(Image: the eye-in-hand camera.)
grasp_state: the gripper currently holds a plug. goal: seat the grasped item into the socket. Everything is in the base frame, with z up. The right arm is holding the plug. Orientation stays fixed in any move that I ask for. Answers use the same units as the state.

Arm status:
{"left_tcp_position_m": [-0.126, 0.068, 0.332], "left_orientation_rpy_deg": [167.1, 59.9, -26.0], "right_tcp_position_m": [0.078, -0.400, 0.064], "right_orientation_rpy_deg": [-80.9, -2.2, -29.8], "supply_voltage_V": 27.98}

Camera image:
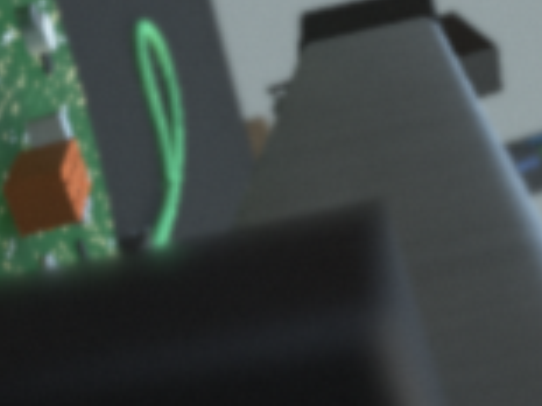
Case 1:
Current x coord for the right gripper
0.078 m

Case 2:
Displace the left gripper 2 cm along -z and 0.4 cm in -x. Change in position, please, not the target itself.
[-0.004, 0.000, -0.020]

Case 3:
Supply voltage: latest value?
27.98 V
